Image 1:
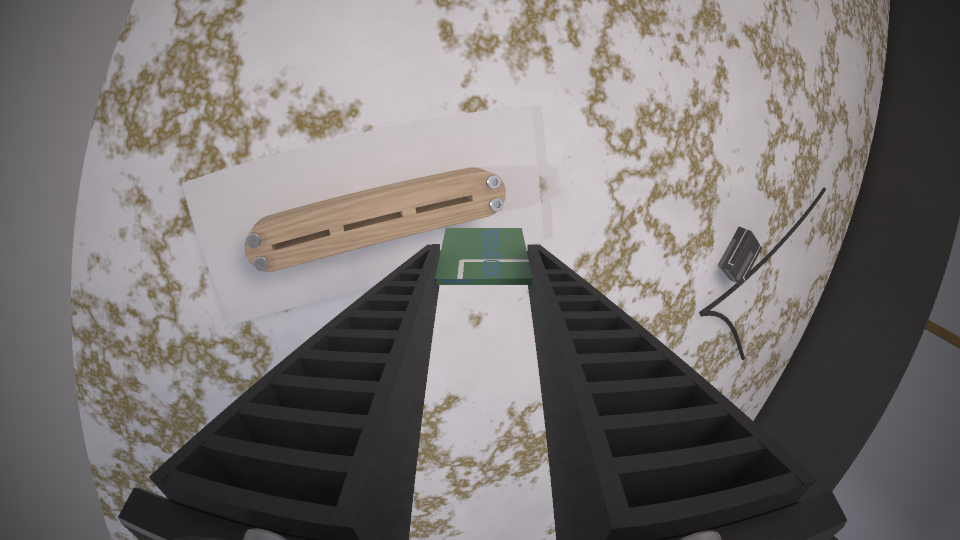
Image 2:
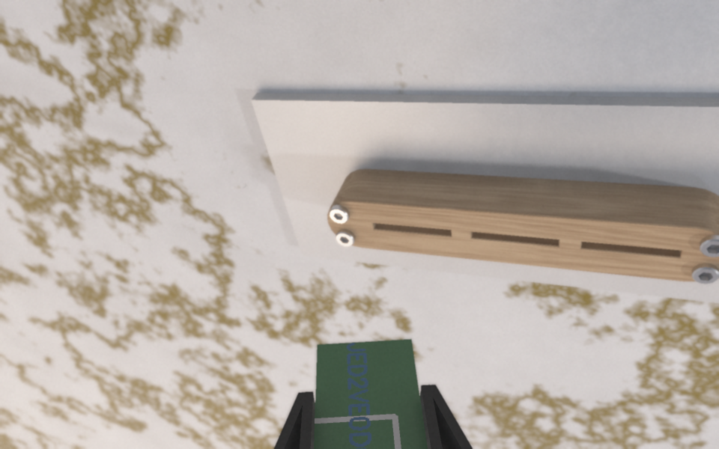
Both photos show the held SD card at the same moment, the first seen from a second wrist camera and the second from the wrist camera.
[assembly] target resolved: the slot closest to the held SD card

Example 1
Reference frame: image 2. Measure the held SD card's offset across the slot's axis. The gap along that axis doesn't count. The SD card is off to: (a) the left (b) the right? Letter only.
a
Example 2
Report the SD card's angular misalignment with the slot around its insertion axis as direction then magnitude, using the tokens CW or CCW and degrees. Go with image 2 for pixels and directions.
CW 7
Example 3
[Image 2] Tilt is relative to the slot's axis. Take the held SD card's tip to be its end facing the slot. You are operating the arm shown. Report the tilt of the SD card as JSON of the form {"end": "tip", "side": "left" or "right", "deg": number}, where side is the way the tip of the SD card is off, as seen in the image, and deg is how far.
{"end": "tip", "side": "left", "deg": 18}
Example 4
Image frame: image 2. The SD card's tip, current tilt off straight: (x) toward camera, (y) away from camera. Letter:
y
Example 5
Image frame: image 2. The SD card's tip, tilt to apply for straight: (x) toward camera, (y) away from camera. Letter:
x
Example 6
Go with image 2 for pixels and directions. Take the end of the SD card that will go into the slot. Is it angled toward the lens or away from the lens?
Away from the lens
